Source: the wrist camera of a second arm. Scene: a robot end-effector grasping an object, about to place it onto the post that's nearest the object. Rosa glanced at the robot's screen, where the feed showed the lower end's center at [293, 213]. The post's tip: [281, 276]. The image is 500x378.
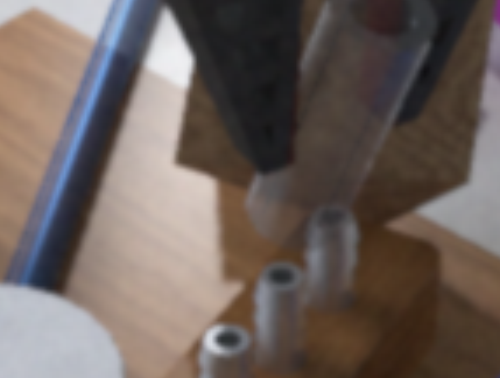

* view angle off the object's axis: 42°
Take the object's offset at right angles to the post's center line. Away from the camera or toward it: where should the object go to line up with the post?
Away from it
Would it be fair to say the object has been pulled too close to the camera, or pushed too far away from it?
pulled
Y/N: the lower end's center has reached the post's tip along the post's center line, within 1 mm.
no
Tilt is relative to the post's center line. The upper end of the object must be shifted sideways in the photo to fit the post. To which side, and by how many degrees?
Left, 15°
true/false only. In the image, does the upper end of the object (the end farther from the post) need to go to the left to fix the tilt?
true
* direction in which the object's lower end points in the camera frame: [-0.12, 0.58, 0.80]
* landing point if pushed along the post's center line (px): [291, 285]
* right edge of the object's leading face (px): [339, 222]
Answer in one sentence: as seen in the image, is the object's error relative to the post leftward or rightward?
Its error is rightward.
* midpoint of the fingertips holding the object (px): [326, 132]
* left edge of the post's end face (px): [260, 275]
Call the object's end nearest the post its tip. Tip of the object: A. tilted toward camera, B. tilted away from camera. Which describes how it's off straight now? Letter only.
B
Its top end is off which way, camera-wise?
Toward the camera.
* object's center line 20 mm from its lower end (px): [331, 126]
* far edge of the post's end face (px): [282, 262]
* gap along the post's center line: 1.44 cm
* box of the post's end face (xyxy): [260, 262, 303, 289]
